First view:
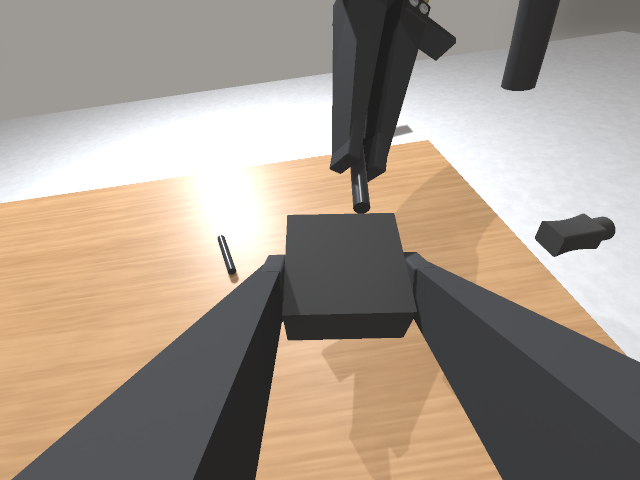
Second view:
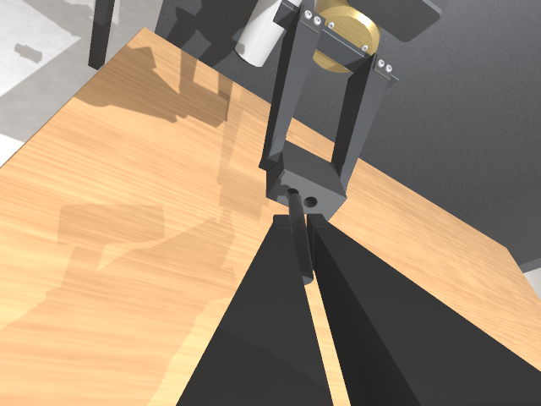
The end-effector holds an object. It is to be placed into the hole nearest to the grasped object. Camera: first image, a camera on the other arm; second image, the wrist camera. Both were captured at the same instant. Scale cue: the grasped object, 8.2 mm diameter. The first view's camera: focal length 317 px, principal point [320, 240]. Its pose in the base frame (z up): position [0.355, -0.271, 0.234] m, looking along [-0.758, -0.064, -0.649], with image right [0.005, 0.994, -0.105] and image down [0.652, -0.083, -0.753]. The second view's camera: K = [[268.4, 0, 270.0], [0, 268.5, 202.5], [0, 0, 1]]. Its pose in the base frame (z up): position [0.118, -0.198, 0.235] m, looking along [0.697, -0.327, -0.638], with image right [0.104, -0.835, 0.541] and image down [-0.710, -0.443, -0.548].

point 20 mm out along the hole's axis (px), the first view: [357, 199]
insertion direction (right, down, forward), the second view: [0.00, -0.59, 0.81]
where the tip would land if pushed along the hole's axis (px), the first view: [364, 224]
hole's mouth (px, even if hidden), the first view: [361, 230]
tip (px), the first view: [361, 208]
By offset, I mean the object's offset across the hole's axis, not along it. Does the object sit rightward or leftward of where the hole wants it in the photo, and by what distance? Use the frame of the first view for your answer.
Rightward, 1.6 mm
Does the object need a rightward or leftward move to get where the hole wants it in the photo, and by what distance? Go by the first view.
Leftward, 1.6 mm
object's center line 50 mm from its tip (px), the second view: [302, 263]
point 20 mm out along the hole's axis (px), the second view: [294, 214]
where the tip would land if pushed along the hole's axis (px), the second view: [293, 189]
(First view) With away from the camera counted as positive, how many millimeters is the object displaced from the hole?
-3.6 mm
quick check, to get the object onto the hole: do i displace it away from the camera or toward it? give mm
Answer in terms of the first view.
away from the camera, 3.6 mm
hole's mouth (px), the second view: [291, 194]
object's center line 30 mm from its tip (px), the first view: [357, 166]
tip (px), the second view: [294, 199]
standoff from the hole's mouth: 10.6 mm
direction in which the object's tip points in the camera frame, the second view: [0.02, -0.56, 0.83]
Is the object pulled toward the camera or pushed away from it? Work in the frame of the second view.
pulled
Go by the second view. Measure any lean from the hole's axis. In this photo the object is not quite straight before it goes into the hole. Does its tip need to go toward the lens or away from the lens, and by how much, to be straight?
Toward the lens, 2°
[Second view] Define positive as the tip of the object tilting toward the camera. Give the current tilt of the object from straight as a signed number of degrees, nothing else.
-2
